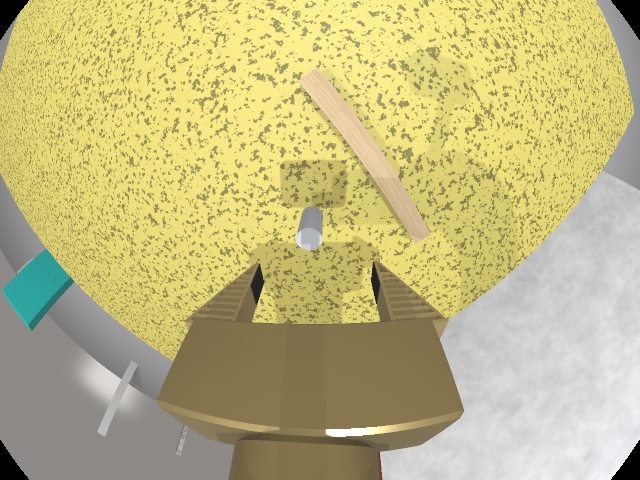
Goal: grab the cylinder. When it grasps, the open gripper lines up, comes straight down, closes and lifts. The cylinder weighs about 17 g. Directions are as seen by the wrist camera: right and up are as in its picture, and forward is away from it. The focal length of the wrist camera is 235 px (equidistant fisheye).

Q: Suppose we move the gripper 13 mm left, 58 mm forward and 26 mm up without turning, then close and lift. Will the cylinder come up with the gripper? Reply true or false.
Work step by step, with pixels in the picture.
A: Open fingertips: [263, 237] and [345, 235]
Their height above the table: 29 mm
Way in: clear.
The fingers overlap it by 19 mm from their tips.
Width at the pads: 22 mm
Once gripped, the pads press on it head-on.
Weight: about 17 g
Center of mass: [310, 226], 6 mm horizontally from the middle of where it's gripped
The pads can hold that.
Answer: true
